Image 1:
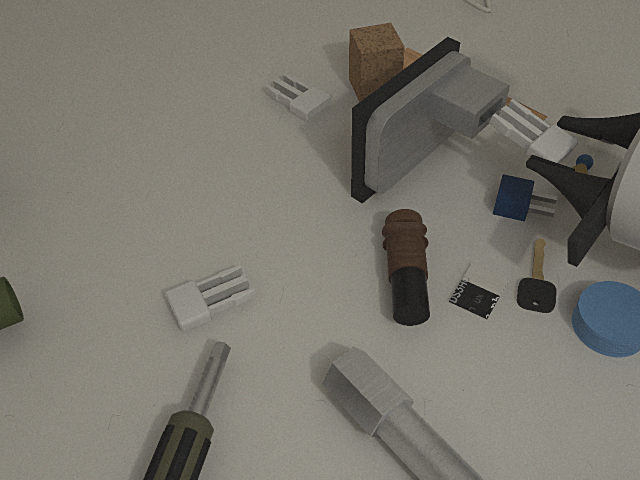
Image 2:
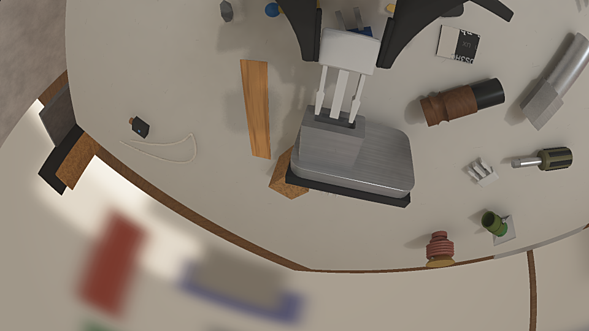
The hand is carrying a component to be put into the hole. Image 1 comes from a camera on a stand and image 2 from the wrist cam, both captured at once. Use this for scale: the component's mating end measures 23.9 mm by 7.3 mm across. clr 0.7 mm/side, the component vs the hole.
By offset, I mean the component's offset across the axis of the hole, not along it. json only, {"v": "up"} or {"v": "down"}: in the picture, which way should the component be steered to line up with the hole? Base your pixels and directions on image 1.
{"v": "down"}
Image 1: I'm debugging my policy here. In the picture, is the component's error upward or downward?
Upward
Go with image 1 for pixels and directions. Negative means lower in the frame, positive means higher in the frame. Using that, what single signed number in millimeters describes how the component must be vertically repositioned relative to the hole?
-3.3 mm
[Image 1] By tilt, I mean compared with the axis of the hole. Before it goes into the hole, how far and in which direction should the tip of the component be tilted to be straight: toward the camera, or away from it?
6.8° away from the camera
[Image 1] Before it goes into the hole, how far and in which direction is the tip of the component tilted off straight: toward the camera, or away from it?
6.8° toward the camera
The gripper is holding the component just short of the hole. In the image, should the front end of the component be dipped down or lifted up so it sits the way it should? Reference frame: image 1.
down
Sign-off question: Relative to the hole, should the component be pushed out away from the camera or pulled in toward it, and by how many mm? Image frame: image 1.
Out away from the camera, 1.5 mm
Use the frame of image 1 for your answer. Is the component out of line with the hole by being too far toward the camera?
Yes
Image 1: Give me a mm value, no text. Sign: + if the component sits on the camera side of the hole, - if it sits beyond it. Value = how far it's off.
1.5
